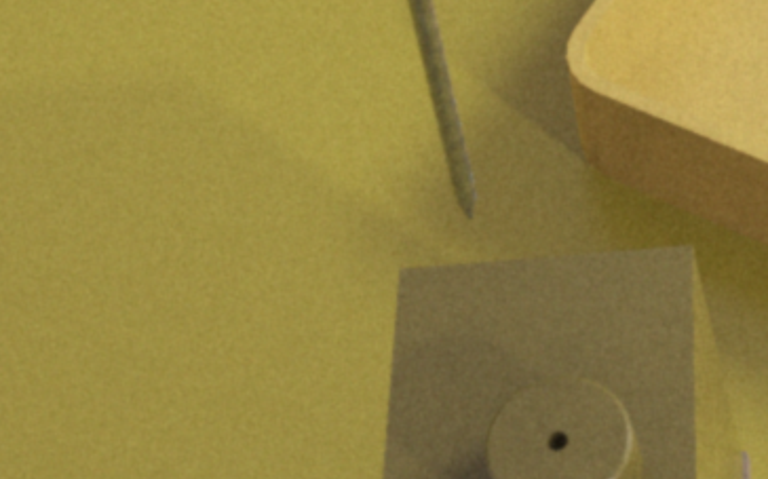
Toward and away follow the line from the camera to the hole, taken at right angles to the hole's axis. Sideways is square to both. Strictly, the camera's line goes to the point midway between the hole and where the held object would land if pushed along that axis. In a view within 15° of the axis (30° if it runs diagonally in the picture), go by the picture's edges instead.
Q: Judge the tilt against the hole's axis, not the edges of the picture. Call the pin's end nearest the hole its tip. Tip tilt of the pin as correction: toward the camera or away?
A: As correction, the tip should be tilted 4° away from the camera.

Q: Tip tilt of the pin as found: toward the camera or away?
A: As found, the tip is tilted 4° toward the camera.

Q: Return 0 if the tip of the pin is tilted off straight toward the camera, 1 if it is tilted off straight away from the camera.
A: 0

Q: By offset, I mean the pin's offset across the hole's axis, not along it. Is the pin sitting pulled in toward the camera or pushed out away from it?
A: Pushed out away from the camera, 1.6 mm.

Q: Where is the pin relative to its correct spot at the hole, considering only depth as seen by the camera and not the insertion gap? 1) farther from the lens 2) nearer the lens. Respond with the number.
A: 1

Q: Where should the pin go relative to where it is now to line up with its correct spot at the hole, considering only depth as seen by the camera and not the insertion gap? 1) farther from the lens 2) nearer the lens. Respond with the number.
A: 2

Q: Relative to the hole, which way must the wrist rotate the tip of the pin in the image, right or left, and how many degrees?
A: Right, 6 degrees

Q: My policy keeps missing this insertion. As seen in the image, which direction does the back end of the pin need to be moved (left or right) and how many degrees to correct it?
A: Left, 6 degrees
